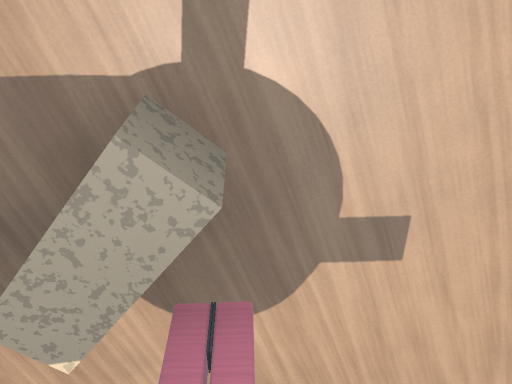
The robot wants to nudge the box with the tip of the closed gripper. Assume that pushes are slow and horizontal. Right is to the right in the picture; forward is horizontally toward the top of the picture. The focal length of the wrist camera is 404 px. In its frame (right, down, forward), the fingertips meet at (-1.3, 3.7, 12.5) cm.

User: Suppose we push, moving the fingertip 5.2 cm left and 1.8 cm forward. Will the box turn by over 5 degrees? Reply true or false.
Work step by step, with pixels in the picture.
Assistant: The push goes from (214, 312) to (28, 269).
In the picture, it goes mostly left.
The center of mass is at (105, 239). Projected to the push's height, it's at (101, 249).
The push's line passes below the center of mass.
Pushing left, below the center of mass, turns it clockwise.
Answer: true

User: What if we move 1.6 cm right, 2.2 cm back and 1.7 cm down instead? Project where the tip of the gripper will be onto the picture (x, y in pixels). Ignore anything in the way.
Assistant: (263, 319)

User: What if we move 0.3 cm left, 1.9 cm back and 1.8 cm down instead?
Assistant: (213, 312)
